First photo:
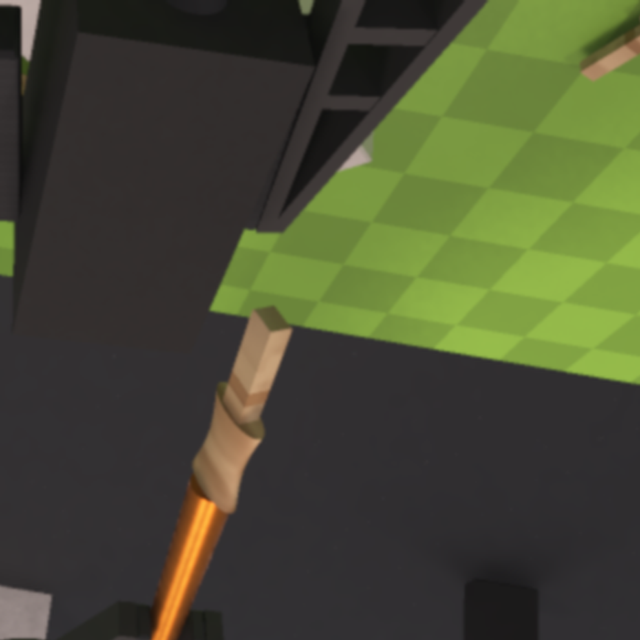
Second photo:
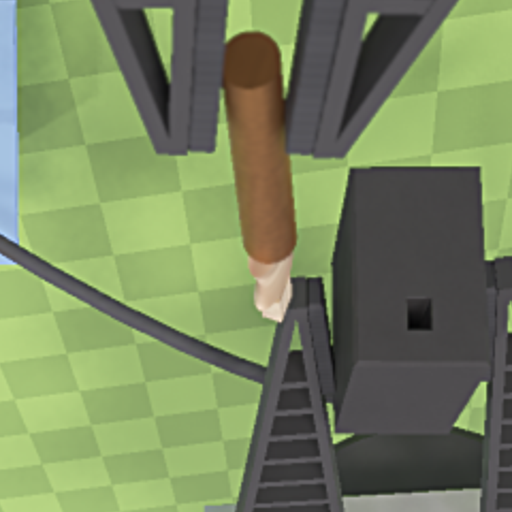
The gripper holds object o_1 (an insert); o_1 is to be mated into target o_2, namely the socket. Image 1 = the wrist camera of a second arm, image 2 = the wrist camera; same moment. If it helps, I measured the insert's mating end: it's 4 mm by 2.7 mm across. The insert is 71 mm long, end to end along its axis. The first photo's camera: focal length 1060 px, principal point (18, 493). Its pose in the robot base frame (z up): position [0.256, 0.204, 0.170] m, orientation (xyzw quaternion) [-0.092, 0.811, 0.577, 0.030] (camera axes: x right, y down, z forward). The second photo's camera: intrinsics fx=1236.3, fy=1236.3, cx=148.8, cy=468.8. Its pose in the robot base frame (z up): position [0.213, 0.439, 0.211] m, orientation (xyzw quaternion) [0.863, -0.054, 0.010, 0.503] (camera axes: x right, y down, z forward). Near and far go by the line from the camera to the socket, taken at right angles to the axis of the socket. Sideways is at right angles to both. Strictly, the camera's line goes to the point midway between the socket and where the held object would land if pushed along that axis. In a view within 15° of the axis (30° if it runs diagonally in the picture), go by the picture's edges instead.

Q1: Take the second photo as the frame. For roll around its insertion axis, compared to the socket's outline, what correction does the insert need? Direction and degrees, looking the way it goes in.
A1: Counterclockwise 20°
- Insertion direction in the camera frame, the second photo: [0.06, 0.25, 0.97]
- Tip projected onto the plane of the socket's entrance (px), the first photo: (276, 311)
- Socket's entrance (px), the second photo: (419, 313)
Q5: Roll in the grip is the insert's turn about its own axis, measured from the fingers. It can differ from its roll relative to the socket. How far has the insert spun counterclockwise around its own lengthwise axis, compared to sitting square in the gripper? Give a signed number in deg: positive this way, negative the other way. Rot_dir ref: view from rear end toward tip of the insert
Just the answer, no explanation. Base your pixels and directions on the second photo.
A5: -19
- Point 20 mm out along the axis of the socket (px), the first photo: (64, 412)
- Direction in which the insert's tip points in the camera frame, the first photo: [0.08, -0.63, -0.77]
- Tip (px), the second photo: (277, 306)
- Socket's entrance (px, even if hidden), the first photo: (100, 294)
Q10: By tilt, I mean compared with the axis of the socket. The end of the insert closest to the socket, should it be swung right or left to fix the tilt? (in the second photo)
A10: It should be swung left.
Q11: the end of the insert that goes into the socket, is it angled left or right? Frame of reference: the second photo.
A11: right
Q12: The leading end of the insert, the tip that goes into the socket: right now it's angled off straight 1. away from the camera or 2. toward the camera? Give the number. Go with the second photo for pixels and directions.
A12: 1
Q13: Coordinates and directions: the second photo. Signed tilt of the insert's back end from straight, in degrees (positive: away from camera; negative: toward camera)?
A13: -7°
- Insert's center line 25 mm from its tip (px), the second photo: (270, 245)
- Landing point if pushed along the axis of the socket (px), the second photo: (276, 309)
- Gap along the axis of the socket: 1.2 mm
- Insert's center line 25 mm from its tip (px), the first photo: (219, 469)
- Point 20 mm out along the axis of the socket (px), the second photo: (444, 251)
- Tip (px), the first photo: (272, 318)
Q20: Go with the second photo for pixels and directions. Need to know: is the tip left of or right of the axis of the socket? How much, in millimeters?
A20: 18.8 mm left
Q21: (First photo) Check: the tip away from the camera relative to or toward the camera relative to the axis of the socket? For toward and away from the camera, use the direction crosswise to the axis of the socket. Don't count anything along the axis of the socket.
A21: Away
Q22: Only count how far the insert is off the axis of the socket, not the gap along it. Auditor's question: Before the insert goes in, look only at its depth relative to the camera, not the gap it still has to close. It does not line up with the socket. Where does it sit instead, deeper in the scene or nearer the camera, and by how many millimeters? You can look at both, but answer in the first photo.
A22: Deeper in the scene, 7.3 mm
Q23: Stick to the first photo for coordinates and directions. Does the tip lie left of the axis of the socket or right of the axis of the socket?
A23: Right
